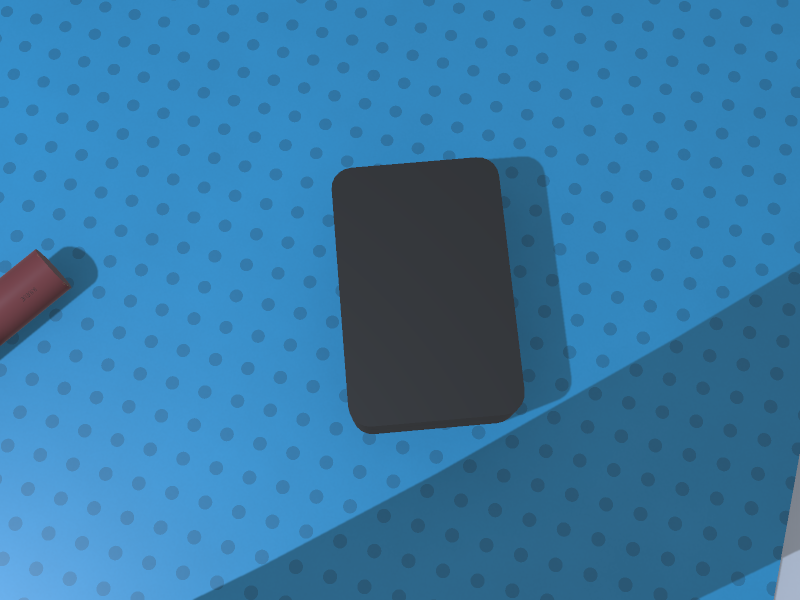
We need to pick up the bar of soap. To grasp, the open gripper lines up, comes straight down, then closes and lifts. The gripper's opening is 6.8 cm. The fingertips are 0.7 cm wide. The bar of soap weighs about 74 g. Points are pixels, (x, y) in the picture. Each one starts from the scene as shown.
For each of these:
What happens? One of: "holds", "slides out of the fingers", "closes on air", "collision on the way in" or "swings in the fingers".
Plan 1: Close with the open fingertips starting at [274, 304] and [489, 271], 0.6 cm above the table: collision on the way in
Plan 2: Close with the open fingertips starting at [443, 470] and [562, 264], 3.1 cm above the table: closes on air
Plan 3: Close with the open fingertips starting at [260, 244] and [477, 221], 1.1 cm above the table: collision on the way in
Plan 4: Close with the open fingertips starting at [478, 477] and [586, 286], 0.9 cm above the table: slides out of the fingers
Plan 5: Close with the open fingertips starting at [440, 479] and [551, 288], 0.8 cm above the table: slides out of the fingers
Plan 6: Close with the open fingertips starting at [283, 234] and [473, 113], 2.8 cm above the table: closes on air
